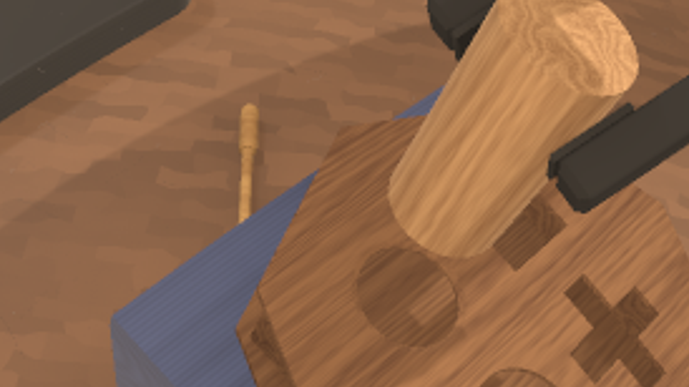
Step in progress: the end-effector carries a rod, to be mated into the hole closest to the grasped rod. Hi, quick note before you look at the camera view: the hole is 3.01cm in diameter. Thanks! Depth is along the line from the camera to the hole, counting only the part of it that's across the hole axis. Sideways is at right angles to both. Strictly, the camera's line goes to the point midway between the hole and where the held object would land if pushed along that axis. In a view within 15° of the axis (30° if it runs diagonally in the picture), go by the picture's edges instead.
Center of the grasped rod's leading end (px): (446, 204)
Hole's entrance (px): (410, 294)
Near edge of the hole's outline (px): (380, 330)
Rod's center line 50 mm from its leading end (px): (536, 80)
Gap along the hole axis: 37.0 mm
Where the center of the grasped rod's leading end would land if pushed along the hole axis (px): (392, 270)
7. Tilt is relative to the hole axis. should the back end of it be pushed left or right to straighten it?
right
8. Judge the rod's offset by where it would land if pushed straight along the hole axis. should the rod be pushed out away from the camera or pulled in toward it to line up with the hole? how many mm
pulled in toward the camera, 2.2 mm
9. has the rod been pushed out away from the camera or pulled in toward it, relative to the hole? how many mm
pushed out away from the camera, 2.2 mm
